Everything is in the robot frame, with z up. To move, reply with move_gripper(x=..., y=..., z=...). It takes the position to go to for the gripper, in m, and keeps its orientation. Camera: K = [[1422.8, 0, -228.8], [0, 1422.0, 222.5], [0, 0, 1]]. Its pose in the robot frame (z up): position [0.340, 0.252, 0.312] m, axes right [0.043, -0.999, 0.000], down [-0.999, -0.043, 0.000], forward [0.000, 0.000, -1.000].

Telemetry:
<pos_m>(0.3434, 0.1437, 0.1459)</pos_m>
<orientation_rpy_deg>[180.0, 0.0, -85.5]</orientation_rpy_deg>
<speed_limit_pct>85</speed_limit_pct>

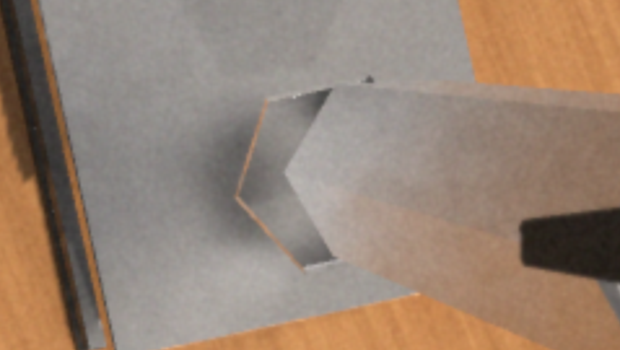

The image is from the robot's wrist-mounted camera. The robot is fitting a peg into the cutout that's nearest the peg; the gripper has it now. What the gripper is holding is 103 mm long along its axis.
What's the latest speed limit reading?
85%
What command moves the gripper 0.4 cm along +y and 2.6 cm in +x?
move_gripper(x=0.3694, y=0.1477, z=0.1459)
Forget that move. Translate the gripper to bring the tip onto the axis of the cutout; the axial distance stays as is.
move_gripper(x=0.3432, y=0.1409, z=0.1459)
